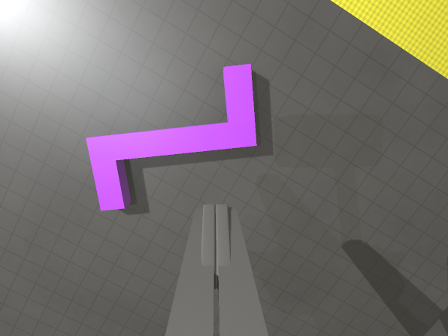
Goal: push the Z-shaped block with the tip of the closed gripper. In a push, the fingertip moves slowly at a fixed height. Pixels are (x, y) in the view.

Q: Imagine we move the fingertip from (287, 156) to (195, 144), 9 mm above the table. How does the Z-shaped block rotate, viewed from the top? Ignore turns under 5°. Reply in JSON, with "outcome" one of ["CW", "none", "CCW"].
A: {"outcome": "CCW"}
